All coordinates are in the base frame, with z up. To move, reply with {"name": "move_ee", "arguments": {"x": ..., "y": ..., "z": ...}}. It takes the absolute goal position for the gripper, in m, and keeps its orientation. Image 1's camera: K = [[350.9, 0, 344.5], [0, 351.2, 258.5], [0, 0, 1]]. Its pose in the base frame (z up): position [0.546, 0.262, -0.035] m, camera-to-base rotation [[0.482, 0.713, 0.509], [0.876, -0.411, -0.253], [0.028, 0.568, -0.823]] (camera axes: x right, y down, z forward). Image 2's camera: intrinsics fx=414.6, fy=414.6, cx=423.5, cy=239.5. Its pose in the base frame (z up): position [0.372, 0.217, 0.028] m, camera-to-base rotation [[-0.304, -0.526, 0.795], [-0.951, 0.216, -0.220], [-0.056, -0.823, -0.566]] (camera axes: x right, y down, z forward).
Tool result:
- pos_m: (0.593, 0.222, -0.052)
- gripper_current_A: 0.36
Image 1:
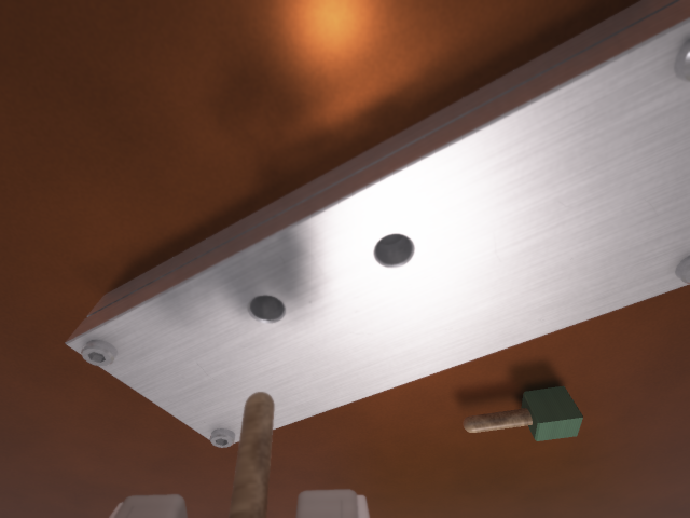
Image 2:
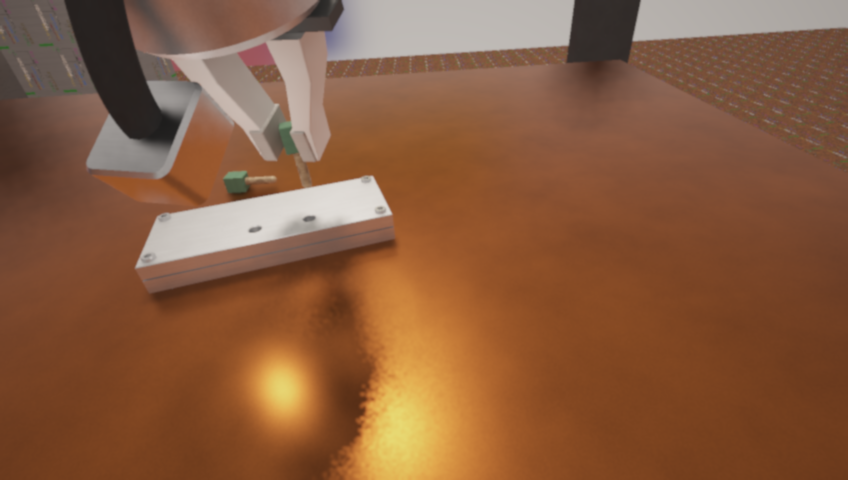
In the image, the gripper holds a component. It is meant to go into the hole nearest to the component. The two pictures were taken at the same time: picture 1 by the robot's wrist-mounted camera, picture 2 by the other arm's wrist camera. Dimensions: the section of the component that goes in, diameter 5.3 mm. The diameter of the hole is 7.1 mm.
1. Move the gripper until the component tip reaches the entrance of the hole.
{"name": "move_ee", "arguments": {"x": 0.587, "y": 0.225, "z": -0.067}}
